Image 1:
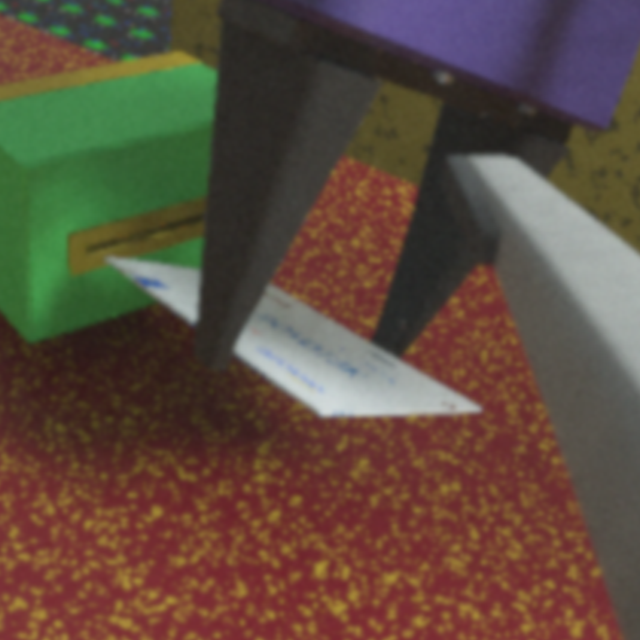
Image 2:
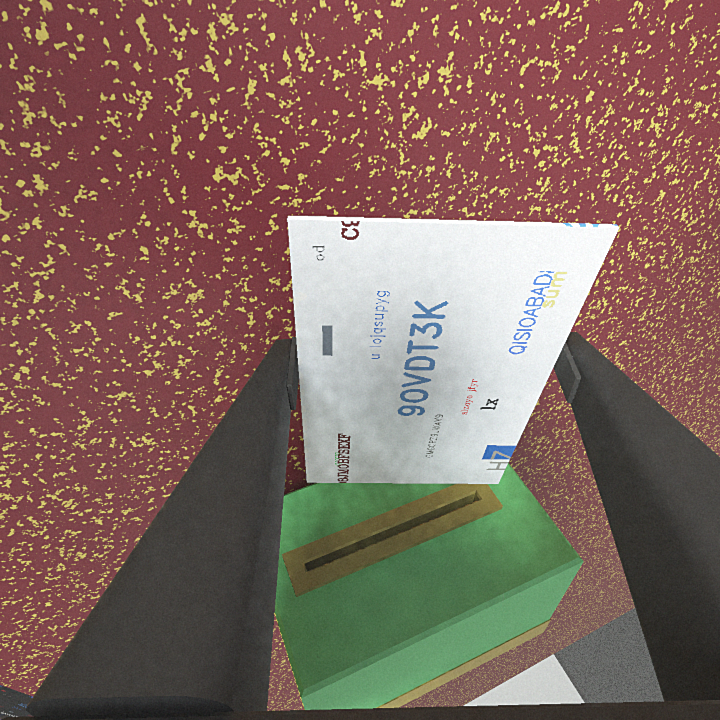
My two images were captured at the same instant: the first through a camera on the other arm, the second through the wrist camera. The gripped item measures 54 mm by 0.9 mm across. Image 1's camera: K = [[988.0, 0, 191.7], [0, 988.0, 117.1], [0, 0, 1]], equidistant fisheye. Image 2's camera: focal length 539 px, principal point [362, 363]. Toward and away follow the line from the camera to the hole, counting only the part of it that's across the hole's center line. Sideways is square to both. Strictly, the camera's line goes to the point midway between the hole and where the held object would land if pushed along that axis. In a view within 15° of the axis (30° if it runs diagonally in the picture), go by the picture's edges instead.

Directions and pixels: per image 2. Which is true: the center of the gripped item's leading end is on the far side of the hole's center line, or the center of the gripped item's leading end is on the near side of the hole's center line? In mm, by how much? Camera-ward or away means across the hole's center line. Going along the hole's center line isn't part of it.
far side, 6.9 mm
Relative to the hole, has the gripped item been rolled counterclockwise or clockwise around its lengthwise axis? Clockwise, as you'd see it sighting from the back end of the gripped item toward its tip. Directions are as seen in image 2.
clockwise
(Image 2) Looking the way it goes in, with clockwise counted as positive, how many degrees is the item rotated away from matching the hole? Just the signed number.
+23
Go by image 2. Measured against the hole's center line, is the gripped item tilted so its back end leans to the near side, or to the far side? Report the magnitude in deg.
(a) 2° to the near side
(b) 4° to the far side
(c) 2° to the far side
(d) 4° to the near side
d
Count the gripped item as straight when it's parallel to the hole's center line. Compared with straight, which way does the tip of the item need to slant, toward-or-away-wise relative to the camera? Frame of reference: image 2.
Toward the camera
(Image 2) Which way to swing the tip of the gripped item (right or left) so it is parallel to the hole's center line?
right
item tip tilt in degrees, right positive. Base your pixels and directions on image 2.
-4
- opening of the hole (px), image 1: [172, 227]
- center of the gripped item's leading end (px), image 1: [186, 269]
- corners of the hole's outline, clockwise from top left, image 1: [86, 247], [250, 200], [250, 208], [86, 255]
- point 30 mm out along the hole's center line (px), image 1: [235, 273]
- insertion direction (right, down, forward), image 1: [-0.56, -0.33, 0.76]
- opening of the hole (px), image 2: [395, 529]
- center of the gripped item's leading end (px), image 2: [403, 482]
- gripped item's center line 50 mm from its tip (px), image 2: [426, 366]
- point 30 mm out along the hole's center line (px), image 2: [399, 469]
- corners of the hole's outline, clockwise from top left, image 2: [304, 562], [475, 492], [479, 498], [307, 570]
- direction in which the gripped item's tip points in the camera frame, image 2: [-0.04, 0.66, 0.75]
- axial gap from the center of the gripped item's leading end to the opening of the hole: 14.1 mm
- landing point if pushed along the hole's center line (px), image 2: [401, 508]
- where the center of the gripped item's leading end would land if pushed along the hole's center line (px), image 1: [159, 247]
